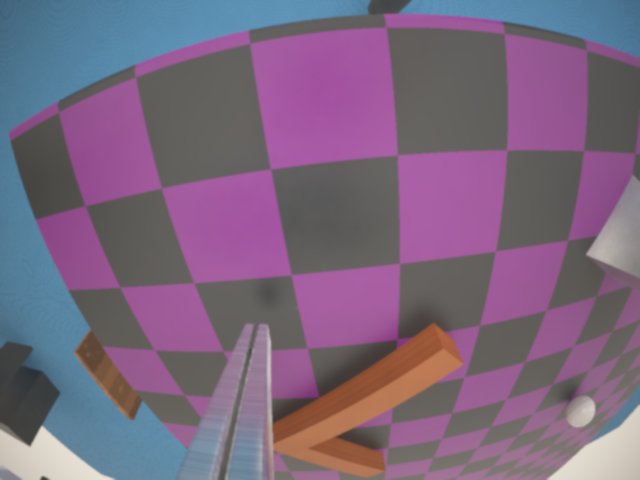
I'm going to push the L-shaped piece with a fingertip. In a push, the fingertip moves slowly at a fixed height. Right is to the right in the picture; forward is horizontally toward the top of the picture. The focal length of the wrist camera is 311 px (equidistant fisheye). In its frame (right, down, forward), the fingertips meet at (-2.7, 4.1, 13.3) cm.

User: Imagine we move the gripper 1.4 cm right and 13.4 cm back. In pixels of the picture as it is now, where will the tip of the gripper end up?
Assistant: (302, 453)

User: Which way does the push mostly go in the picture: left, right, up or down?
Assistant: down

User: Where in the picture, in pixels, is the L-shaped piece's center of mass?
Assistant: (345, 428)

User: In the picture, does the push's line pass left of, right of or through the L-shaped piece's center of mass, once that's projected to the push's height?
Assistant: Left of it

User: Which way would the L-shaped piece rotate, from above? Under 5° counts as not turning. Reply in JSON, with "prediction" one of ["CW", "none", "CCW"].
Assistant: {"prediction": "CCW"}

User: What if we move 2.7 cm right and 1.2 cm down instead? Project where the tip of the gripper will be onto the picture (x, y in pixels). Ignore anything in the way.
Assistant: (319, 316)
